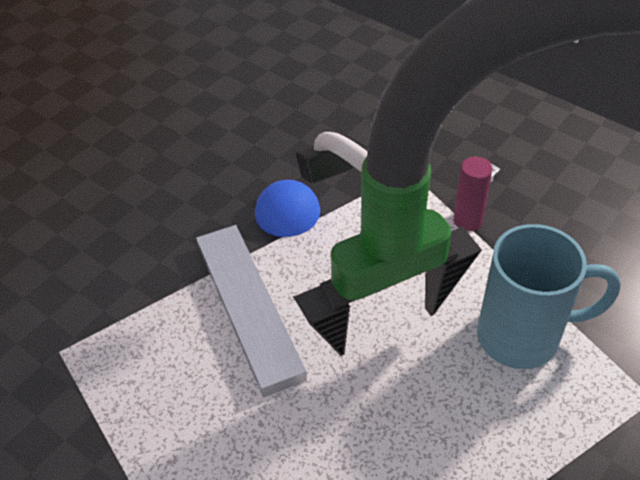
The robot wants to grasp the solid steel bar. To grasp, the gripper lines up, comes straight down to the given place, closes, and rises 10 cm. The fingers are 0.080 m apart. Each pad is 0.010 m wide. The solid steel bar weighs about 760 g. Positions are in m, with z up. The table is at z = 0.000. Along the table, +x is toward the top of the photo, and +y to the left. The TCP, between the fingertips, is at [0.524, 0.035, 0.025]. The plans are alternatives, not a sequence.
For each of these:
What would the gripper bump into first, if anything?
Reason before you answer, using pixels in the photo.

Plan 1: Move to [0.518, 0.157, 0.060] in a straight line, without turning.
Path of the gripper's tip: [385, 331] to [231, 314]
Height above the table: 0.025 m to 0.060 m
Nothing is in the way.
Answer: Nothing

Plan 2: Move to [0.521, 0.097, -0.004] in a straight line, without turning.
Path of the gripper's tip: [385, 331] to [309, 354]
Height above the table: 0.025 m to -0.004 m
After 0.032 m, a finger hits the solid steel bar at [298, 356].
Answer: The solid steel bar

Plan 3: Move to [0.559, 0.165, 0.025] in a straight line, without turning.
Path of the gripper's tip: [385, 331] to [229, 298]
Height above the table: 0.025 m to 0.025 m
Nothing is in the way.
Answer: Nothing

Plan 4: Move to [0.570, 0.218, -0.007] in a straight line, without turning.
Path of the gripper's tip: [385, 331] to [174, 311]
Height above the table: 0.025 m to -0.007 m
After 0.063 m, a finger hits the solid steel bar at [271, 347].
Answer: The solid steel bar

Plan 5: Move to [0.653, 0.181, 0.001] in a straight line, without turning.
Path of the gripper's tip: [385, 331] to [221, 234]
Height above the table: 0.025 m to 0.001 m
After 0.085 m, a finger hits the solid steel bar at [269, 306].
Answer: The solid steel bar
